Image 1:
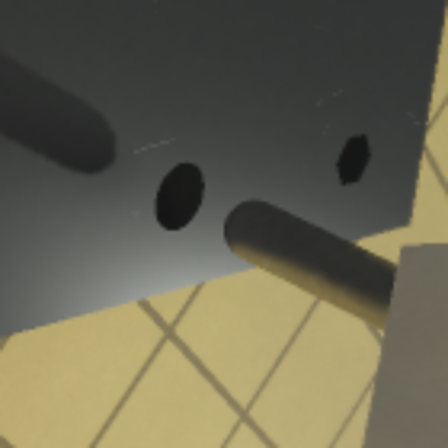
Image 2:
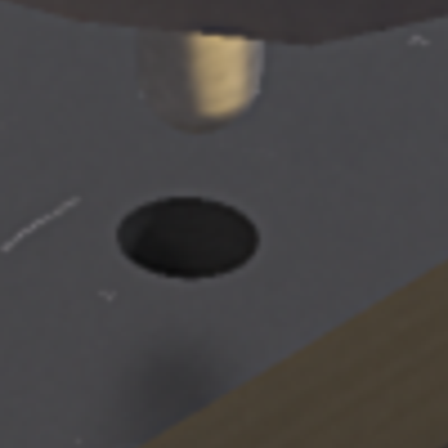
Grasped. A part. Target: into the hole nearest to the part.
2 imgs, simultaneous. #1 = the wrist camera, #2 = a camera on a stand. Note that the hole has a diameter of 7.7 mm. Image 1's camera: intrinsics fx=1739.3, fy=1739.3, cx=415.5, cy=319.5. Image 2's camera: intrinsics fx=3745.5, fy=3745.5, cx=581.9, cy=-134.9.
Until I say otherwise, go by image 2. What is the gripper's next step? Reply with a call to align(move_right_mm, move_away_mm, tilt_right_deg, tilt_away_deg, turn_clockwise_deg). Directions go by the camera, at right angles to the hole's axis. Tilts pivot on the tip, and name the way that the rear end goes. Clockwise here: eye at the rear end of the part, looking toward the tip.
align(-0.2, 0.1, 3, 5, 0)
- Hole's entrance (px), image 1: [179, 196]
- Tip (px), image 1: [234, 220]
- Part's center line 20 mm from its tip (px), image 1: [372, 288]
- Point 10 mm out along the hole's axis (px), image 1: [250, 224]
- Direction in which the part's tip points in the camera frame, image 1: [-0.74, -0.37, 0.57]
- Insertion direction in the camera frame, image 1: [-0.81, -0.33, 0.50]
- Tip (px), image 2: [199, 119]
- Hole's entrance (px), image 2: [188, 237]
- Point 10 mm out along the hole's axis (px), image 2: [197, 80]
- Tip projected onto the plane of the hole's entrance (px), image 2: [192, 239]
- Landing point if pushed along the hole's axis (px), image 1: [180, 199]
